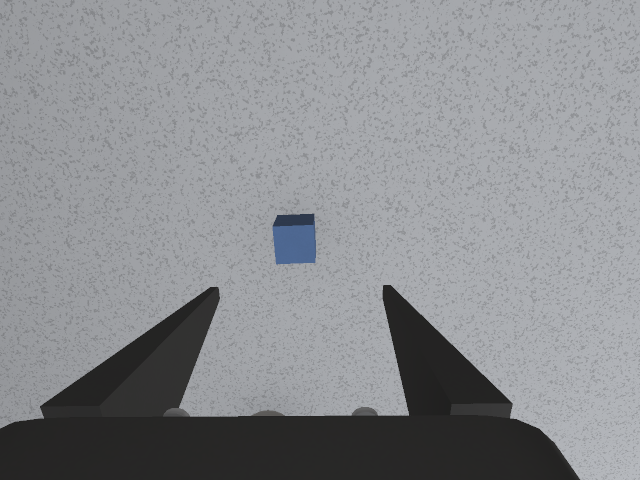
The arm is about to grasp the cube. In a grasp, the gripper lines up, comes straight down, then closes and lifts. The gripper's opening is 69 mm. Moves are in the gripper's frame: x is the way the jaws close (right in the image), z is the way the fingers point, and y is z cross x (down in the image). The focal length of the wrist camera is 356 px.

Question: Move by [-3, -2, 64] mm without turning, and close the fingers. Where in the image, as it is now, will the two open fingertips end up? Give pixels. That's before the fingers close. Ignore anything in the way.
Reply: [244, 236] and [360, 235]

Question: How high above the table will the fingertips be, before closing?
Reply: 4 mm

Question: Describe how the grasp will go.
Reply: It's held firmly, and lifts cleanly.

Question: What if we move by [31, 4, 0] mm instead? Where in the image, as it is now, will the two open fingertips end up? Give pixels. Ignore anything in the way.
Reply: [291, 299] and [454, 298]

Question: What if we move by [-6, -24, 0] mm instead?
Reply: [198, 240] and [370, 238]

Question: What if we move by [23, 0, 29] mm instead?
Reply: [281, 264] and [420, 262]

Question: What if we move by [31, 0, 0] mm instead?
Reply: [293, 291] and [457, 290]
